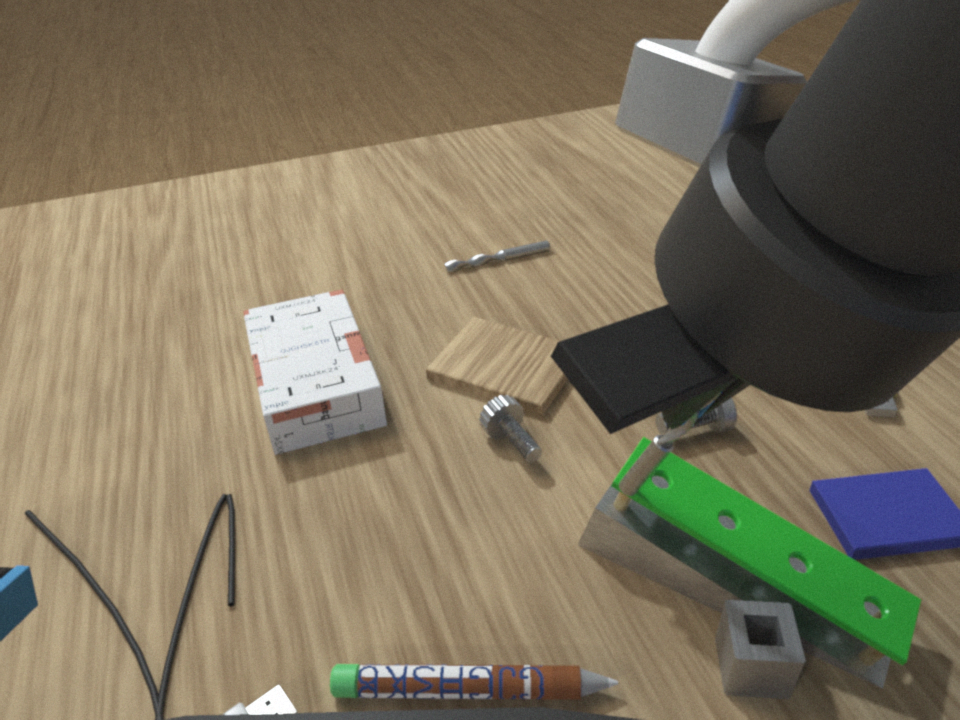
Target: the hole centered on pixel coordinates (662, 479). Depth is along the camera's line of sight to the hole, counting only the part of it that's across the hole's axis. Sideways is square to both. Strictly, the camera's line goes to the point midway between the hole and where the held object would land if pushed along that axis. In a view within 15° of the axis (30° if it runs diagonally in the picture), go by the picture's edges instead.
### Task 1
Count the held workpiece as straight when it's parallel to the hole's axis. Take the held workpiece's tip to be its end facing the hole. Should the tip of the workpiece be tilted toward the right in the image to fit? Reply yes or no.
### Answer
yes
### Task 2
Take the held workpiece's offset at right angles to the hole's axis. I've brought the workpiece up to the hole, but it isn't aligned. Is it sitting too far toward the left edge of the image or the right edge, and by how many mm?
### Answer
The left edge, 8.8 mm
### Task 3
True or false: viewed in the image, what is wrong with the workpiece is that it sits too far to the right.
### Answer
False
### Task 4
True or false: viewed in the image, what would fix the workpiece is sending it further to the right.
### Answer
True
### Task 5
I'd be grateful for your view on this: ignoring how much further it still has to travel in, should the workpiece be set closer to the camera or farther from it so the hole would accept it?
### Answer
farther
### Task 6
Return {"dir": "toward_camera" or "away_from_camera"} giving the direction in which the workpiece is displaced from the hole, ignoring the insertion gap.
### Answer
{"dir": "toward_camera"}
